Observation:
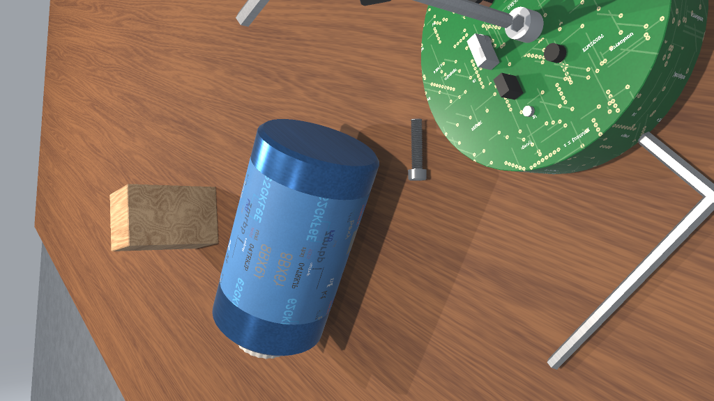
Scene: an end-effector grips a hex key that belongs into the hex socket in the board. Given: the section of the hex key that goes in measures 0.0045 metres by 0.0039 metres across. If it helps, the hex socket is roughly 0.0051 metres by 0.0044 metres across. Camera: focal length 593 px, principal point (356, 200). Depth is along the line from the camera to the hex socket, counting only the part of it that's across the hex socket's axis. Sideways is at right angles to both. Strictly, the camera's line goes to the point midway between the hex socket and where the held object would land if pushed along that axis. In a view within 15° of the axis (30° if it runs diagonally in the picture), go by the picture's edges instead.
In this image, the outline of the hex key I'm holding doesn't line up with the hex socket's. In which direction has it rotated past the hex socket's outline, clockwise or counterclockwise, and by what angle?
Clockwise, 8°.
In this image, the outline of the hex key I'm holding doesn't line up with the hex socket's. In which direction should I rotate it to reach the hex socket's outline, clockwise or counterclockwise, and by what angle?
Counterclockwise, 8°.
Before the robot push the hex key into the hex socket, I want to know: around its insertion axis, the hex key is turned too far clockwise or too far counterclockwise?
Too far clockwise
